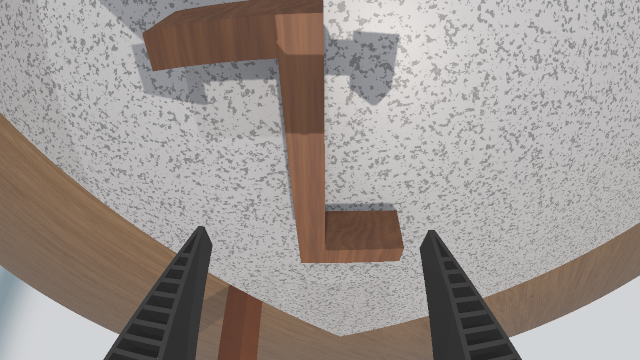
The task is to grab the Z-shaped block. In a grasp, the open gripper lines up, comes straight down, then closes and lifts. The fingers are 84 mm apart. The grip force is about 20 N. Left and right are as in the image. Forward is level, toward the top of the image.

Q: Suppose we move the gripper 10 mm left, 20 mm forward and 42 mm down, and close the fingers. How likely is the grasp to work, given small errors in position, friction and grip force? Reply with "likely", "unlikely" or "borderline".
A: borderline

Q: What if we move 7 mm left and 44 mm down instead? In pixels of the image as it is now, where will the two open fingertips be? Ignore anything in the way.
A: (216, 161) and (389, 164)

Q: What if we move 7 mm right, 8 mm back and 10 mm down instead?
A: (234, 229) and (429, 231)

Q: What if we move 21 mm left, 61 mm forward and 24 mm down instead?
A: (131, 69) and (382, 60)
